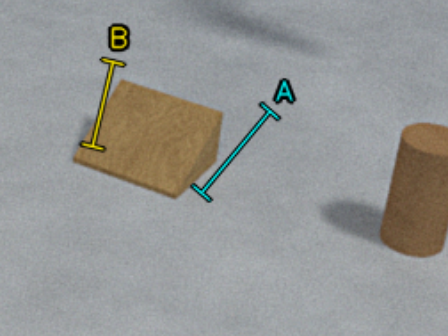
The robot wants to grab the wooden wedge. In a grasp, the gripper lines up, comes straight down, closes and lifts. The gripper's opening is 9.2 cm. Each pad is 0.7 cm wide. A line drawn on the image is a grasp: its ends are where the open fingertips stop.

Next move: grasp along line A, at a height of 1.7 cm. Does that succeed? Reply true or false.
false
